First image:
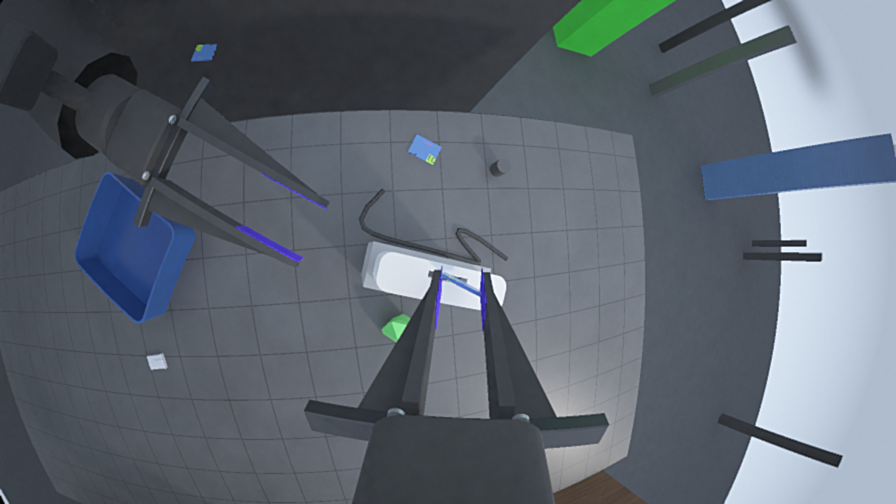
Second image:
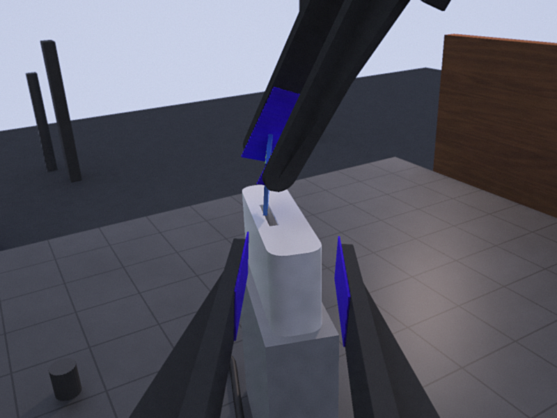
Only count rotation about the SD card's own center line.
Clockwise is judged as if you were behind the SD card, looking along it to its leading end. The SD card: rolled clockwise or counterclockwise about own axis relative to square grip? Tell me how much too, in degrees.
25° clockwise

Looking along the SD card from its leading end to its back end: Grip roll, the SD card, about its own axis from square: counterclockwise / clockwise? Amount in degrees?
25° counterclockwise

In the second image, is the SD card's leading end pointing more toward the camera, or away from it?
Away

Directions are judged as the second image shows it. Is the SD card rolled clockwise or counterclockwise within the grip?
Clockwise
